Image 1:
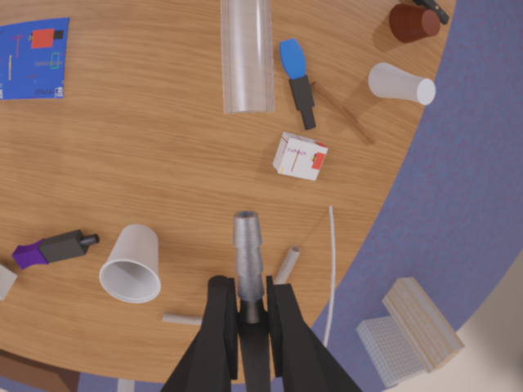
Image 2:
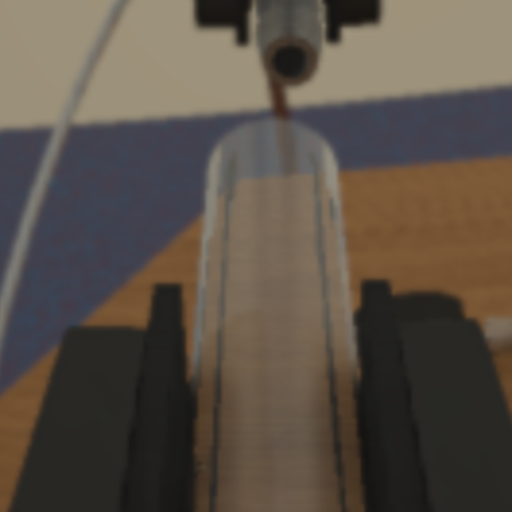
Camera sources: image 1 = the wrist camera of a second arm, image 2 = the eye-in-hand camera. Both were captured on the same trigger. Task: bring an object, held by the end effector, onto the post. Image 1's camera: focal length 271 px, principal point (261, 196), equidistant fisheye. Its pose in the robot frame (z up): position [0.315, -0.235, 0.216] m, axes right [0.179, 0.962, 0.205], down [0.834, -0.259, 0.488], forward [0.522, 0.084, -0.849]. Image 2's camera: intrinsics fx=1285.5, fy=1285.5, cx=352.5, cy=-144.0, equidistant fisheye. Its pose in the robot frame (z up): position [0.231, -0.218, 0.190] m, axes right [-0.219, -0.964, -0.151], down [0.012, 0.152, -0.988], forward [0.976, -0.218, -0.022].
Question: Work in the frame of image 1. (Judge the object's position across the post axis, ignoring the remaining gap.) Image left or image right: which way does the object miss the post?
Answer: Image right
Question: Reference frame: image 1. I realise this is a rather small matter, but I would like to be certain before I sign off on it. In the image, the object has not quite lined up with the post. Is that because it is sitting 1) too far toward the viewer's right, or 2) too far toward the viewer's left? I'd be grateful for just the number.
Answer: 1
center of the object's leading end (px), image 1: (249, 112)
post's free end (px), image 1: (245, 214)
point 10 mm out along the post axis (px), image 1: (243, 167)
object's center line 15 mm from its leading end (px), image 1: (246, 39)
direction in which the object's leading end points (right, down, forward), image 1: [0.04, 0.96, 0.29]
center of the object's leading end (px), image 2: (272, 174)
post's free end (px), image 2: (290, 61)
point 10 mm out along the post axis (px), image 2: (292, 108)
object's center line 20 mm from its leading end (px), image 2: (274, 322)
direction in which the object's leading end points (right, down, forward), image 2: [-0.06, -0.25, 0.97]
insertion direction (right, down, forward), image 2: [-0.06, -0.25, 0.97]
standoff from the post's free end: 20.9 mm
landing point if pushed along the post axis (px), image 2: (272, 66)
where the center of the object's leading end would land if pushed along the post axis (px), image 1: (253, 213)
